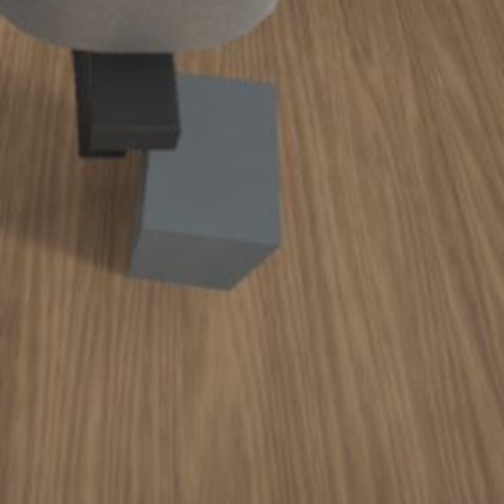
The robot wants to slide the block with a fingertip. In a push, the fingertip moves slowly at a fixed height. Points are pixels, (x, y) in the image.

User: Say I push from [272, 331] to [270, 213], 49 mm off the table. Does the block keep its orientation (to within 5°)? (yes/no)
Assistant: no
